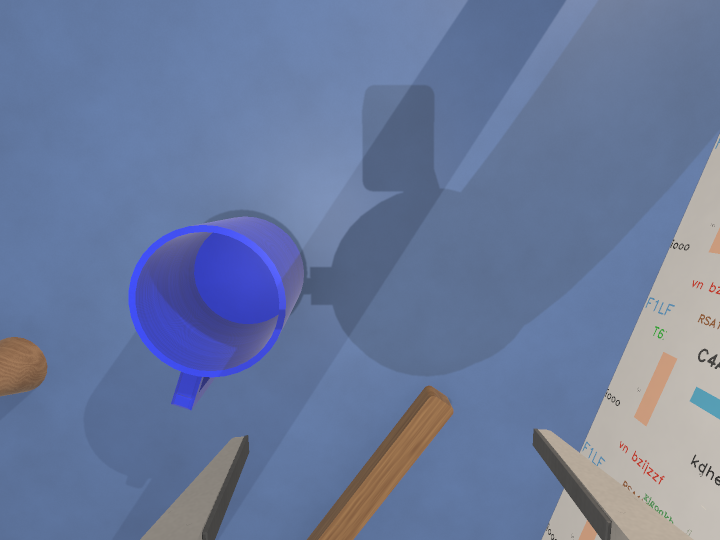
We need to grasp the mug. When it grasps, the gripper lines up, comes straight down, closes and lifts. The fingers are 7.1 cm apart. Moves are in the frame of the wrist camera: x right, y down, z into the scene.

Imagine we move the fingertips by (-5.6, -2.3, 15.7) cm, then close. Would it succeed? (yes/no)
yes

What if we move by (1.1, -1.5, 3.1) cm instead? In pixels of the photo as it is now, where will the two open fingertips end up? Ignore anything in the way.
(308, 357) and (530, 352)

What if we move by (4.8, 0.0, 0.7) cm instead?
(436, 433) and (701, 426)

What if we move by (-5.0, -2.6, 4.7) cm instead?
(140, 317) and (341, 313)

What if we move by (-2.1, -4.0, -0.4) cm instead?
(158, 284) and (453, 279)

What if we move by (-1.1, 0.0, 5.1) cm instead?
(253, 388) and (449, 384)

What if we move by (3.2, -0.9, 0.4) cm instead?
(377, 403) and (650, 397)
